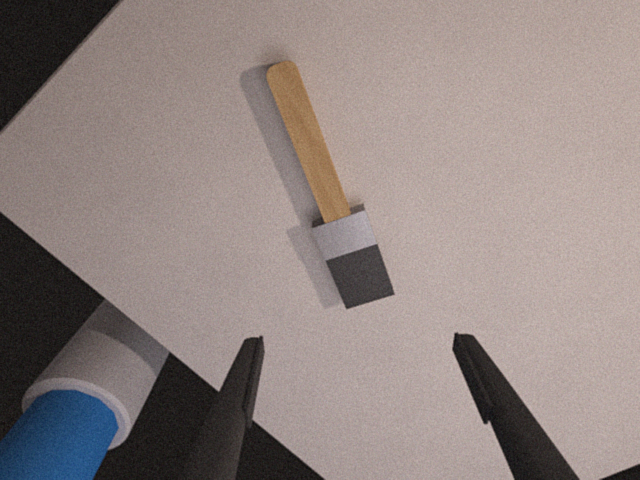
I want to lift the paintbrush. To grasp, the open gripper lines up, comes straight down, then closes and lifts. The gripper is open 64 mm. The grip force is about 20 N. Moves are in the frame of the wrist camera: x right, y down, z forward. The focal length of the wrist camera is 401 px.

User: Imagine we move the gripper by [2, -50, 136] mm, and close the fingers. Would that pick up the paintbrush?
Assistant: Yes.
